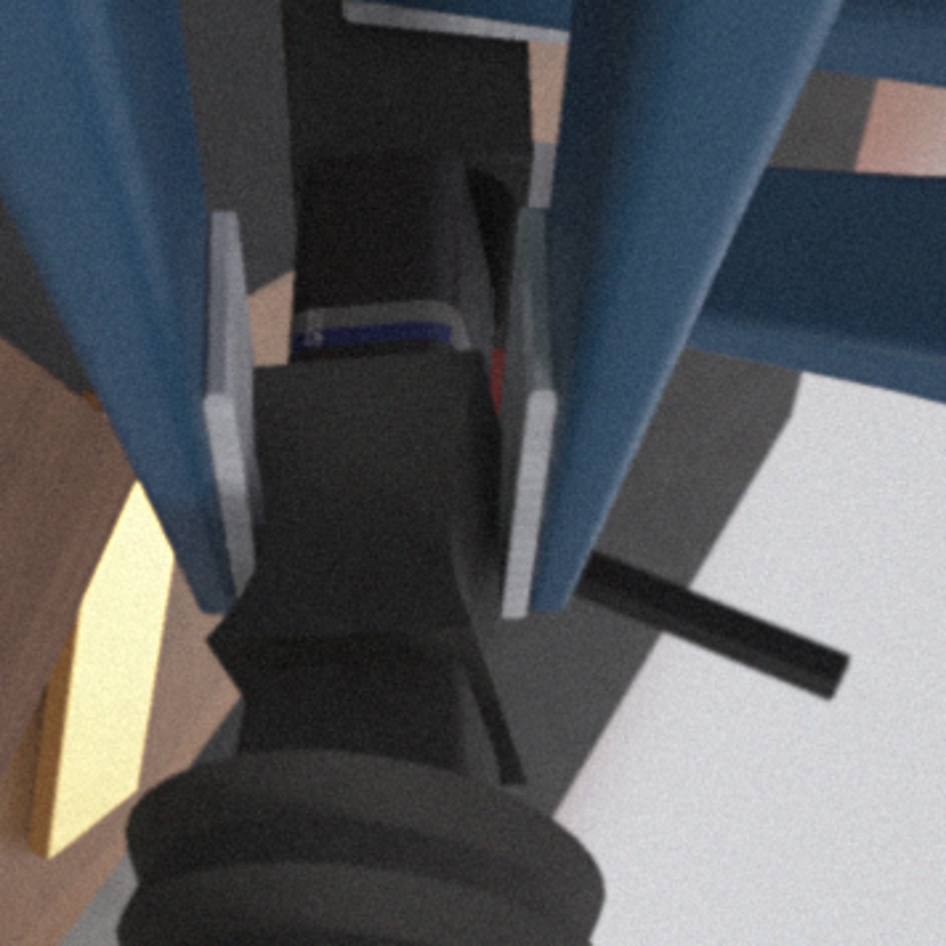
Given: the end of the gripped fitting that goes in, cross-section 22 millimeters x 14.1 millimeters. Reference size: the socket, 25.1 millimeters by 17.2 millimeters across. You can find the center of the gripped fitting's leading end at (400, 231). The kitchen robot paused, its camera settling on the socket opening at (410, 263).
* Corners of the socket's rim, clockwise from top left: (310, 174), (512, 172), (497, 341), (321, 343)
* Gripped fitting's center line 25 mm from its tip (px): (390, 482)
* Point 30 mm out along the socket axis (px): (416, 557)
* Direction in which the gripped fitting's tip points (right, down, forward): [0.04, -0.95, 0.32]
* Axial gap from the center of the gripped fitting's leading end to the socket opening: 1.6 mm
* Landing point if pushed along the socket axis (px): (400, 215)
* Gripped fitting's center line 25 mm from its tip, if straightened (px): (405, 483)
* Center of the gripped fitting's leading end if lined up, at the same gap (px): (410, 278)
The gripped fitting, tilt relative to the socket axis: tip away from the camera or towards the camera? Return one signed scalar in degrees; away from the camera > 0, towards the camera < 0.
0
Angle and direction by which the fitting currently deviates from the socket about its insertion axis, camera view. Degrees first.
11° counterclockwise
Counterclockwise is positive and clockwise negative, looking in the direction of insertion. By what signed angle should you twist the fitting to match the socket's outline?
-11°
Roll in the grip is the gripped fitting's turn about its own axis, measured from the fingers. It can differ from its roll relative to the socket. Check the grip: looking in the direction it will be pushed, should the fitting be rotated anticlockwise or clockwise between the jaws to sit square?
It should be rotated clockwise between the jaws.
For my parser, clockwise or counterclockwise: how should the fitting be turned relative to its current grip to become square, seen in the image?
clockwise
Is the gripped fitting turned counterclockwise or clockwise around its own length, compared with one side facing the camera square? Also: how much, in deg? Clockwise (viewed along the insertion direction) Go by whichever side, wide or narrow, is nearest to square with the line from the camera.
Counterclockwise, 12 degrees
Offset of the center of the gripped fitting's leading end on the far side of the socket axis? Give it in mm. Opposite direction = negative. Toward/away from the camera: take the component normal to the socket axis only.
-6.9
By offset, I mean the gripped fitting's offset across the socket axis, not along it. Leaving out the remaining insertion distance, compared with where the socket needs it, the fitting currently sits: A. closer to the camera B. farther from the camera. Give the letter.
A
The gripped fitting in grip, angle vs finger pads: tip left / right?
Right
